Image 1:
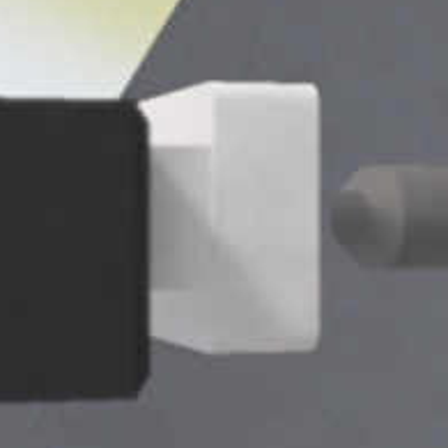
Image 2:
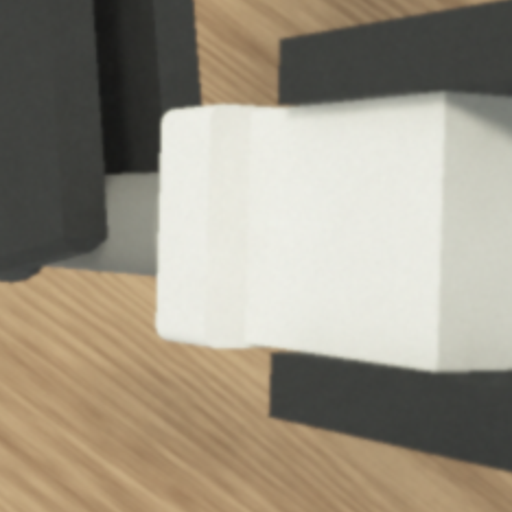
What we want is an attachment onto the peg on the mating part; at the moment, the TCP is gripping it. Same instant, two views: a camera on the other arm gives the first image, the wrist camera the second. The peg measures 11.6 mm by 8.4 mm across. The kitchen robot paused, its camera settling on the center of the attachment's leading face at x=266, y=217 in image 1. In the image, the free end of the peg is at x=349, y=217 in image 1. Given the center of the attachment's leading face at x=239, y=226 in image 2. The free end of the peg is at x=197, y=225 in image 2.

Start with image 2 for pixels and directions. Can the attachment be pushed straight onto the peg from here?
Yes. It's lined up and straight, so slide it straight on.
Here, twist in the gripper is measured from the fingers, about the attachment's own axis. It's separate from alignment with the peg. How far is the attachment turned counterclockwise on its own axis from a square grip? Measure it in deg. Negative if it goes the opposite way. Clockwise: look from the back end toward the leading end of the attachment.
0
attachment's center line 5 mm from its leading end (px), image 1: x=206, y=217
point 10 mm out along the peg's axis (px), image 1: x=232, y=217
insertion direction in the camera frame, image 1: [0.98, 0.00, 0.21]
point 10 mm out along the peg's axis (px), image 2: x=256, y=227
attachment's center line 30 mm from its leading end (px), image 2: x=468, y=232
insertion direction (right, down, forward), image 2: [-0.40, -0.02, 0.92]
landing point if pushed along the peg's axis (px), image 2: x=197, y=225
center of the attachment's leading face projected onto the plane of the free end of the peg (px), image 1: x=349, y=217
